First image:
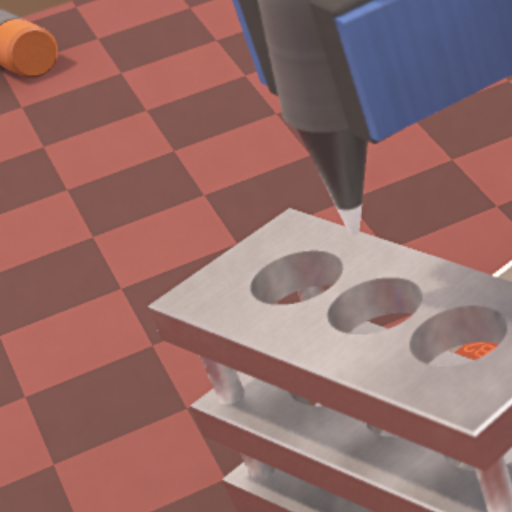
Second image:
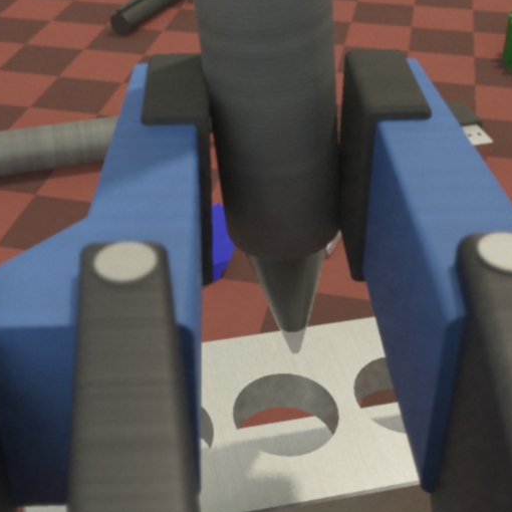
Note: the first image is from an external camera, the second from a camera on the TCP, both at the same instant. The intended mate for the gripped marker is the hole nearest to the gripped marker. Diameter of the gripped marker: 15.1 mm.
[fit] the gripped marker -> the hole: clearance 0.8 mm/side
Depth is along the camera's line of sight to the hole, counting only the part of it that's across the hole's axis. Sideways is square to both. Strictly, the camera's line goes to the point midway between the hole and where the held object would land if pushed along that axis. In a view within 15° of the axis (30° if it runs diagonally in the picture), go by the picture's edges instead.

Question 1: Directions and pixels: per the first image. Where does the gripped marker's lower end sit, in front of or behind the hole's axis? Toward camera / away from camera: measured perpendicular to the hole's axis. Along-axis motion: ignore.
behind
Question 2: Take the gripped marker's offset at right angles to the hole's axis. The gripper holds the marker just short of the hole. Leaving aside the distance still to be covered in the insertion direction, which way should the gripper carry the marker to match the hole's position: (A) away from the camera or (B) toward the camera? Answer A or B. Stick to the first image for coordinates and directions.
B
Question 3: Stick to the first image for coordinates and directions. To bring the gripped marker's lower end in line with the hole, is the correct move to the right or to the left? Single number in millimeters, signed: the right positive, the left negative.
-0.5
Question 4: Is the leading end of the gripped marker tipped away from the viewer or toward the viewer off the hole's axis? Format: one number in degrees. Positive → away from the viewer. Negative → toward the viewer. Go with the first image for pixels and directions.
3.5
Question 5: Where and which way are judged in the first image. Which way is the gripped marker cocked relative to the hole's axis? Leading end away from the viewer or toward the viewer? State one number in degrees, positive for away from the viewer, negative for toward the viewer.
3.5
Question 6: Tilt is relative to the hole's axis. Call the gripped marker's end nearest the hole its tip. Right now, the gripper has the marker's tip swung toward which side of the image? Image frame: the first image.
Left
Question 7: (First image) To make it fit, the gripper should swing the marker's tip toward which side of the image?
Right
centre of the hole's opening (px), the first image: [375, 305]
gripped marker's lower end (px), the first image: [354, 232]
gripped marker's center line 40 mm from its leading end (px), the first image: [313, 22]
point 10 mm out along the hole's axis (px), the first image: [359, 258]
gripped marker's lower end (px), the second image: [295, 349]
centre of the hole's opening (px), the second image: [285, 412]
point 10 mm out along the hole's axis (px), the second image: [287, 366]
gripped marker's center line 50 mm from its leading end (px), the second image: [267, 49]
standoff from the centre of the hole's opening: 14.4 mm
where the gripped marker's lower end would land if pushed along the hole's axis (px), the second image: [292, 417]
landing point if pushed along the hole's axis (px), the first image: [376, 300]
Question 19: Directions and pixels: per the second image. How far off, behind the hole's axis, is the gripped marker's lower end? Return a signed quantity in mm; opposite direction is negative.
-0.9
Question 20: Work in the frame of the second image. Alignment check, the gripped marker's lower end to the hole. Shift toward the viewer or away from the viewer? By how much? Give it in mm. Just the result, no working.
away, 0.9 mm
